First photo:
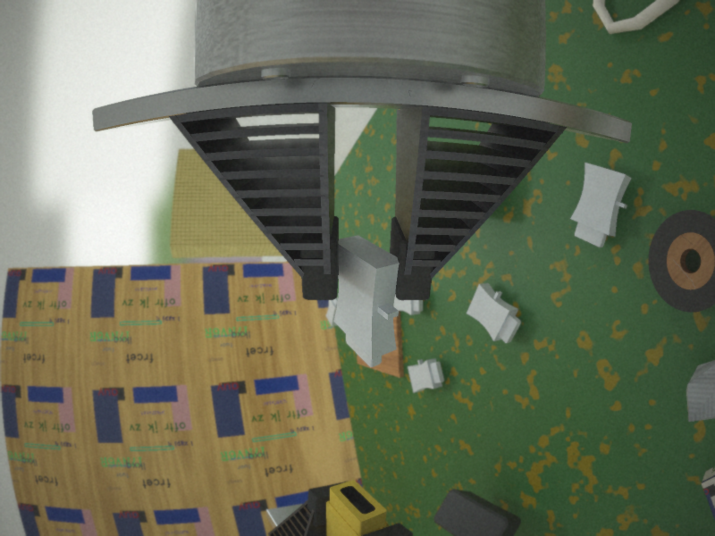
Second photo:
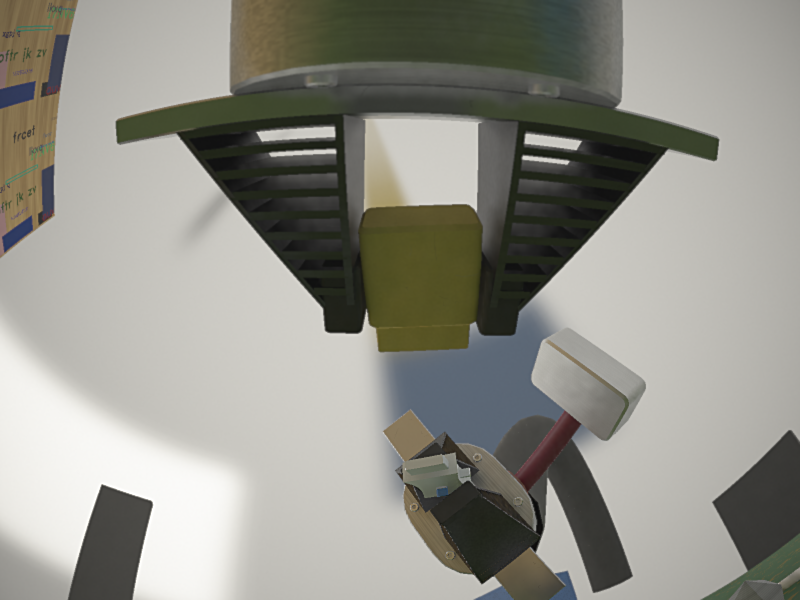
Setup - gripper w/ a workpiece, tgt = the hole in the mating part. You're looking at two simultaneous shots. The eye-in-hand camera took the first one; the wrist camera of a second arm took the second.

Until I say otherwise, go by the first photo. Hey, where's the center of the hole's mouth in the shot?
(357, 499)

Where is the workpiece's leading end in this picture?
(362, 352)

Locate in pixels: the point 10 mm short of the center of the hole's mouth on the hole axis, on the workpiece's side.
(357, 479)

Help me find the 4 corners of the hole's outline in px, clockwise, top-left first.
(338, 489), (351, 484), (377, 509), (363, 515)

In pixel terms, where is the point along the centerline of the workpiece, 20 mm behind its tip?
(364, 294)

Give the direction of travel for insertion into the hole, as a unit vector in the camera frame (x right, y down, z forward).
[-0.03, 1.00, 0.06]

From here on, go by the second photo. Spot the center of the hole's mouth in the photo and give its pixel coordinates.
(422, 336)

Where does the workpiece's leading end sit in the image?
(423, 462)

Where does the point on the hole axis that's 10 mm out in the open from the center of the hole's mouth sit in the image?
(423, 365)

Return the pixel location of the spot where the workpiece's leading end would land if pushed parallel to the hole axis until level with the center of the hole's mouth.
(421, 337)

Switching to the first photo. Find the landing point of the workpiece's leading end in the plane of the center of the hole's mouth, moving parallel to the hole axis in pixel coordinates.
(357, 498)

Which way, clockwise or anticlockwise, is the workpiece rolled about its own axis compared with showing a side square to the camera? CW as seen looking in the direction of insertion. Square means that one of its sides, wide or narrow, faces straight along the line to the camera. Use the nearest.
Anticlockwise

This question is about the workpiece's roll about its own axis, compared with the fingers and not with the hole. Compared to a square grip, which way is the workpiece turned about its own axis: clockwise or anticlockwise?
Anticlockwise

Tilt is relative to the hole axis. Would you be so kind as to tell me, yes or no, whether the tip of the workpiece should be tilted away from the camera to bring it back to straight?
No

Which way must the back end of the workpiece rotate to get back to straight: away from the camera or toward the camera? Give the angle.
Away from the camera, 22°

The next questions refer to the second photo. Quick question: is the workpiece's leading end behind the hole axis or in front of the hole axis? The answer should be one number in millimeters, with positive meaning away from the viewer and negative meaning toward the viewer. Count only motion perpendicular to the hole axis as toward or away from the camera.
-0.2

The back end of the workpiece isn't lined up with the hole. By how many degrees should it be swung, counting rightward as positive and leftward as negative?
-18°

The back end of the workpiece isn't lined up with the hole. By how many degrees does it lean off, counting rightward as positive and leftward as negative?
+18°
